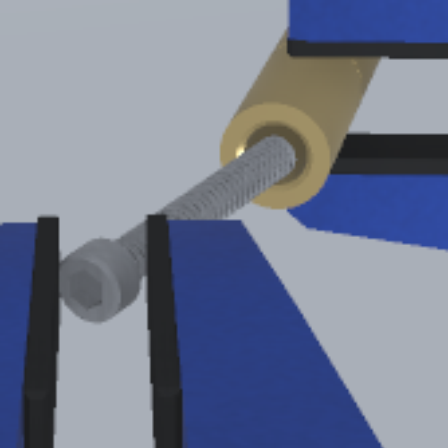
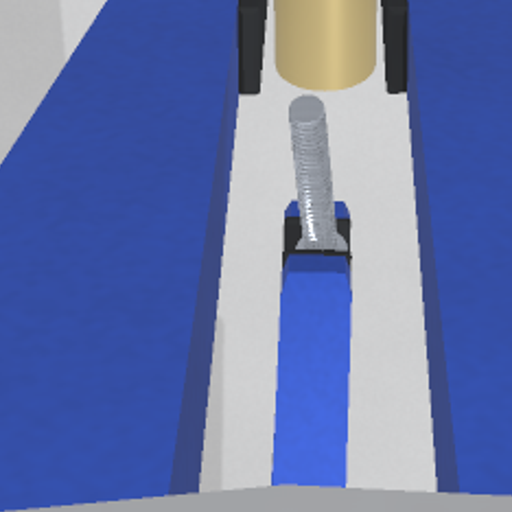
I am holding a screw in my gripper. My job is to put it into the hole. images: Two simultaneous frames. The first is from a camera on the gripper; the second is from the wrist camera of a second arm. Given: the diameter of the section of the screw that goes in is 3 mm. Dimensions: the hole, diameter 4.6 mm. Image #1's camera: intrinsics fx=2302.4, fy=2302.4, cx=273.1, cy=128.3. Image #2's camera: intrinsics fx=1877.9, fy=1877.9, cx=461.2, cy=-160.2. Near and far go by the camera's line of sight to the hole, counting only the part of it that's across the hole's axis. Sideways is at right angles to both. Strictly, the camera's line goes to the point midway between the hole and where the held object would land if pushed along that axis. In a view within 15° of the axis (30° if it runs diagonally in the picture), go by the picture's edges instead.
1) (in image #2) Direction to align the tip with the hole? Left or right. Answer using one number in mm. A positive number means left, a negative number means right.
-2
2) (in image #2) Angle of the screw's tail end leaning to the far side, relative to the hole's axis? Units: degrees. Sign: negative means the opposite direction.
19.1
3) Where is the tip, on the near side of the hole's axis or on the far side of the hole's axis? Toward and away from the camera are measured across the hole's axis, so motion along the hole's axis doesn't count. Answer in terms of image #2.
Near side
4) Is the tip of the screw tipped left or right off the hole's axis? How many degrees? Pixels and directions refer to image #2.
Left, 3.1°
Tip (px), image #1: (278, 154)
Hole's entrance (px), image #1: (274, 156)
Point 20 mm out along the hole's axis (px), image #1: (218, 262)
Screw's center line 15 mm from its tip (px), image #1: (163, 235)
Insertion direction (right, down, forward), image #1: [0.18, -0.32, 0.93]
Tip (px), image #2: (306, 108)
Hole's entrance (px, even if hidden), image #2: (325, 62)
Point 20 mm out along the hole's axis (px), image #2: (326, 262)
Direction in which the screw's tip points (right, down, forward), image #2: [0.00, -0.69, -0.72]
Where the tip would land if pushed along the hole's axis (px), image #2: (306, 68)
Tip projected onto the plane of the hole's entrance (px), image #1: (287, 137)
